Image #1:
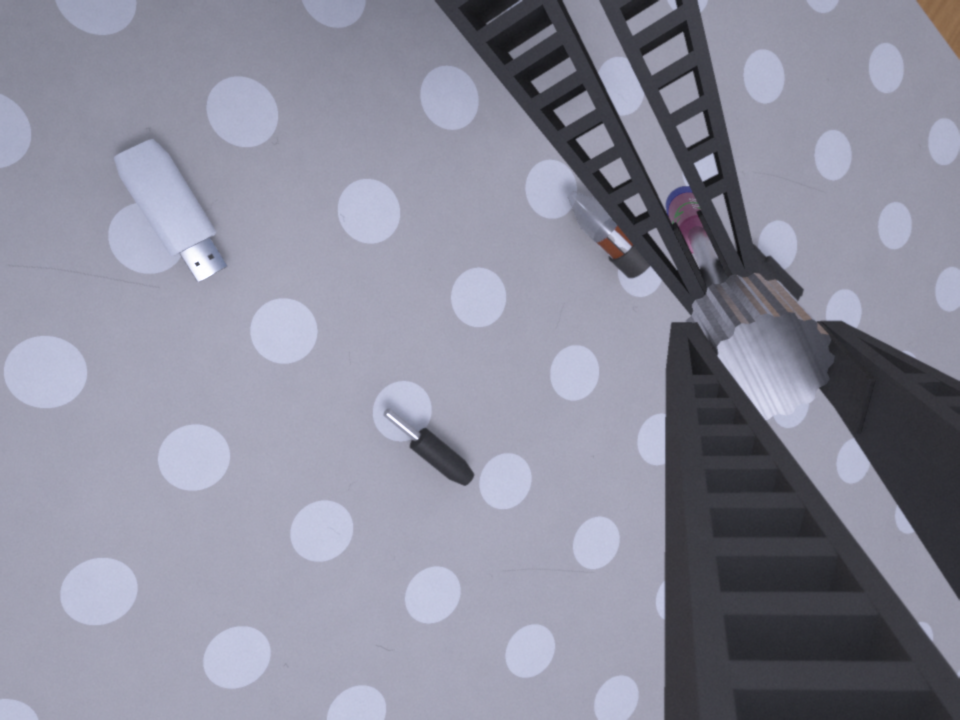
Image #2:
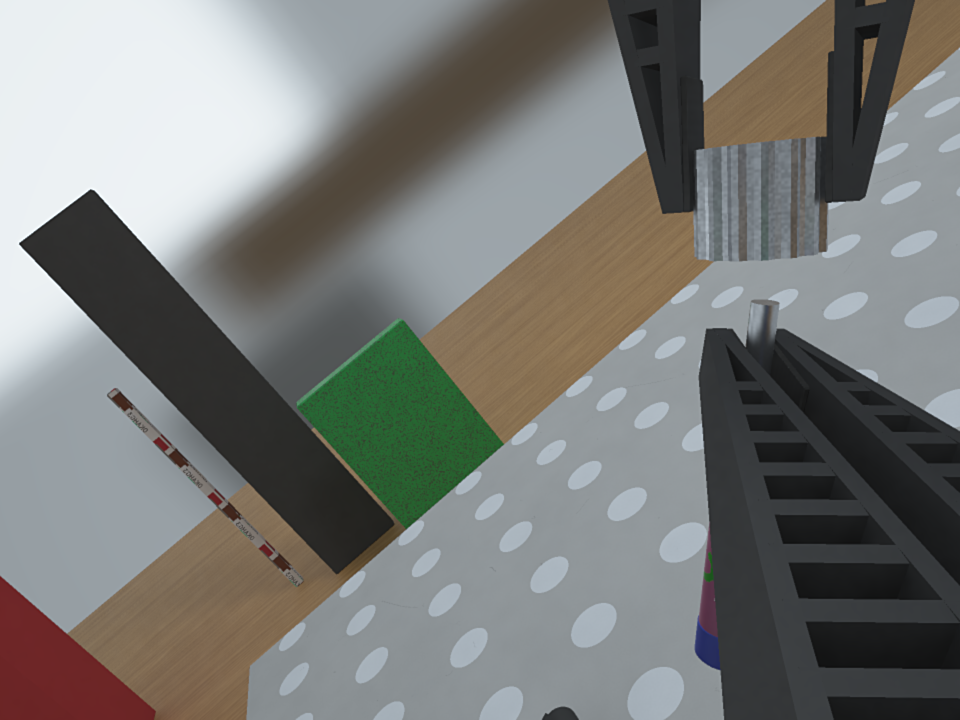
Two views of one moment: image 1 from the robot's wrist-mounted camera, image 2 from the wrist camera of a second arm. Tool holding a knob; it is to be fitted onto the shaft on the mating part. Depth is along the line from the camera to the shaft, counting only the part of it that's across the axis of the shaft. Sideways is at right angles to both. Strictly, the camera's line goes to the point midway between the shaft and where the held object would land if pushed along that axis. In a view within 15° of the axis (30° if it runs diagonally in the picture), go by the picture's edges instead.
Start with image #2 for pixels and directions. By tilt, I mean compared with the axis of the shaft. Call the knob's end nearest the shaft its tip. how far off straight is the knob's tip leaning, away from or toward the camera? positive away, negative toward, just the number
-2°
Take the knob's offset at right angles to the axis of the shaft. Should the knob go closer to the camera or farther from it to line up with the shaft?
Closer
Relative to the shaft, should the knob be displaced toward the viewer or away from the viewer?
Toward the viewer
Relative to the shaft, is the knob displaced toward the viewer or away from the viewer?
Away from the viewer
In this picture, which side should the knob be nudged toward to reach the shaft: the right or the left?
It should be nudged toward the right.
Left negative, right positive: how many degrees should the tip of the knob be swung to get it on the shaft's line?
-7°
